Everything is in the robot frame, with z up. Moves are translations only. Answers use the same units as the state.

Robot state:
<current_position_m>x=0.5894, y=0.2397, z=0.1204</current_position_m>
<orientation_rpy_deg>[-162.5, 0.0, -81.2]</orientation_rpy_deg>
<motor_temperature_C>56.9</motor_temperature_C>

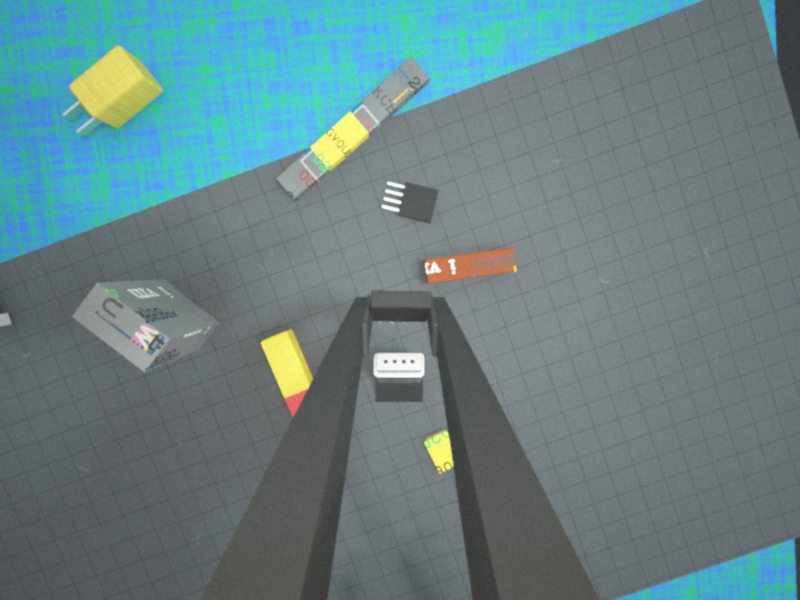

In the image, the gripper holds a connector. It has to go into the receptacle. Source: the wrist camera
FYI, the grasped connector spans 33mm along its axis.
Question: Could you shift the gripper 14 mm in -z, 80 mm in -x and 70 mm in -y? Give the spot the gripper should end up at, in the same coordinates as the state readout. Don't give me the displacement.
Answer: x=0.5094, y=0.1697, z=0.1064
